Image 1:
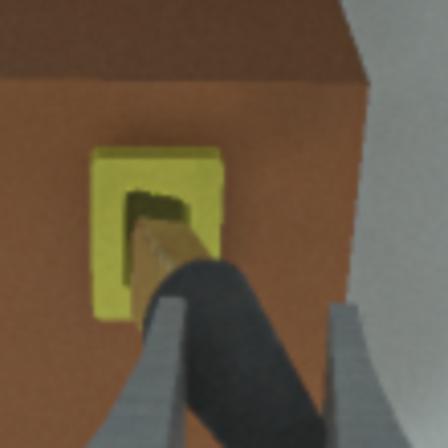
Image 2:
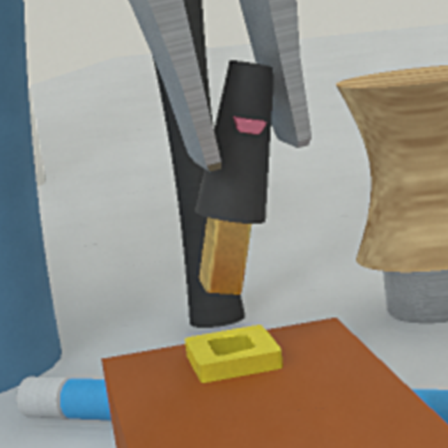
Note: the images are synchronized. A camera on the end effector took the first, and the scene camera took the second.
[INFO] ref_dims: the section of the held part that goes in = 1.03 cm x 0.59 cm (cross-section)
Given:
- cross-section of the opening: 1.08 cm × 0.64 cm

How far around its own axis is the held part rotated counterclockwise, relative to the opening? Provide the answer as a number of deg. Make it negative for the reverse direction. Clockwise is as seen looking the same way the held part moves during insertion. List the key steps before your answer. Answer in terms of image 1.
Across its leading end, its midline runs from (131, 267) to (186, 262)
Matched to the opening, that would run from (131, 268) to (186, 261)
So it's rolled about 2° clockwise
Final answer: -2
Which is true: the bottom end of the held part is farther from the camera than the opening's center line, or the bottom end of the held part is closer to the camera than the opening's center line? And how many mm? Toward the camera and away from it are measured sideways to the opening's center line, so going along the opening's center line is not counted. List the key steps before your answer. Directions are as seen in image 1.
Image 1: leading end at (159, 264), opening at (156, 241)
Image 2: leading end at (220, 287), opening at (231, 343)
Let g be the gap along the axis, d the offset away from image 1's camera, and s the offset to the right in image 1
s ≈ 0.1 mm
In image 1 it looks 2.1 mm out along the axis: 0.44 g + 0.9 d = 2.1
In image 2 it looks 9.1 mm out along the axis: 0.96 g - 0.26 d + 0.07 s = 9.1
Solving: g = 8.9 mm, d = -2.0 mm
Final answer: closer, 2.0 mm
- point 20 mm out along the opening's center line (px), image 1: (166, 341)
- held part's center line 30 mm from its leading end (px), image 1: (272, 429)
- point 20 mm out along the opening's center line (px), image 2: (214, 221)
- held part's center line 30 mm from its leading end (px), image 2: (247, 98)
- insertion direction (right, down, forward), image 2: [0.10, 0.96, 0.25]
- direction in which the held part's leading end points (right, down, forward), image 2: [-0.16, 0.97, 0.18]
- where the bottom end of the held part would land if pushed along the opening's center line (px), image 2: (228, 341)
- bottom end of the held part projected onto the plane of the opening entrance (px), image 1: (155, 222)
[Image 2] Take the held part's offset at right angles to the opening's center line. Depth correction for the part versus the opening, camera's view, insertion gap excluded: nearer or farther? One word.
nearer
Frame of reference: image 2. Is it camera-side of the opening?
No.
